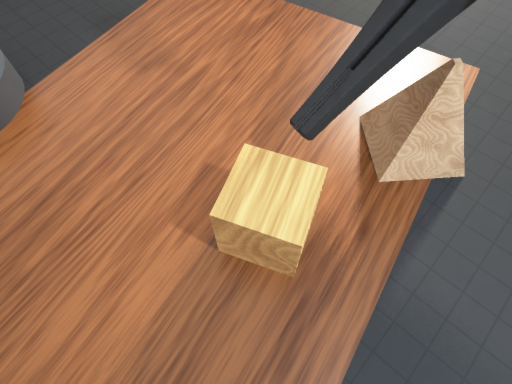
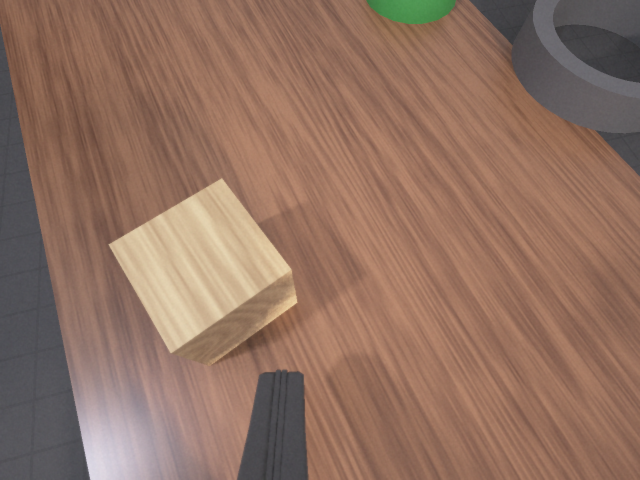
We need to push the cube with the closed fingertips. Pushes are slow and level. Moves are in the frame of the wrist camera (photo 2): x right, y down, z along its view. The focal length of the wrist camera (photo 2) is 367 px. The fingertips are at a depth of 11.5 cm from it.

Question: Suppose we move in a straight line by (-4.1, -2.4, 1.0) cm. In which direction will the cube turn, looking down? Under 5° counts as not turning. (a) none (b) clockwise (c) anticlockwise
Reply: b

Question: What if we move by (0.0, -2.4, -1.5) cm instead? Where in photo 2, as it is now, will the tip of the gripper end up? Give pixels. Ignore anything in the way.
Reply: (277, 316)

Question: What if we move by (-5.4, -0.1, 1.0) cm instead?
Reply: (129, 366)

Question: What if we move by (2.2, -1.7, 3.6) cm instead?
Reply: (344, 307)

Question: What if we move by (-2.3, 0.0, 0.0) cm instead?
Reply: (209, 382)

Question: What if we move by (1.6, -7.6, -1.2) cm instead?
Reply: (334, 130)

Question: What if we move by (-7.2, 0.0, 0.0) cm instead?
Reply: (52, 382)

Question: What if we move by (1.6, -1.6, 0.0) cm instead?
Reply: (334, 330)
